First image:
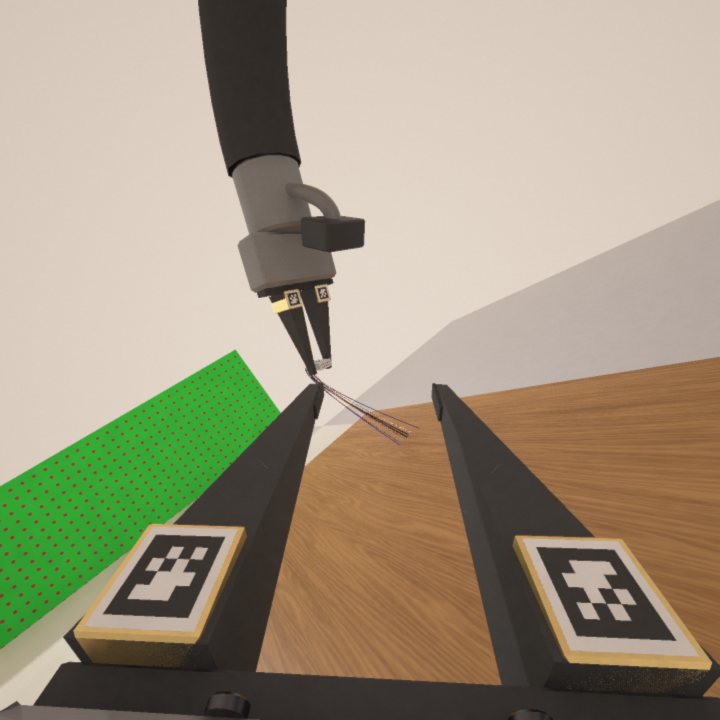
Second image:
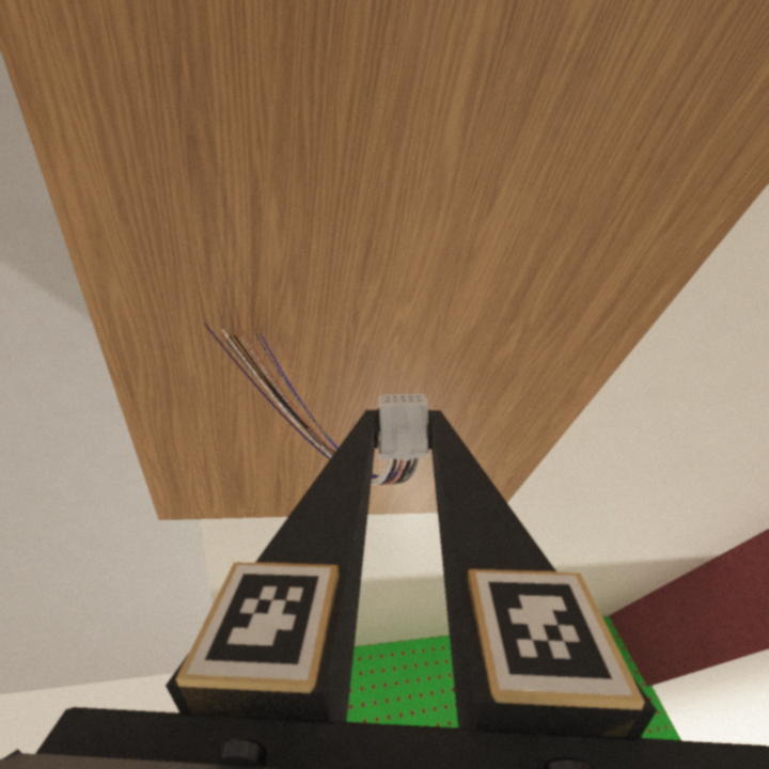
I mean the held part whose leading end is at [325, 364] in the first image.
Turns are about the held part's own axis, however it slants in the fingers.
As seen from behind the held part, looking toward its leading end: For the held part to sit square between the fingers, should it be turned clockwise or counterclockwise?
Counterclockwise
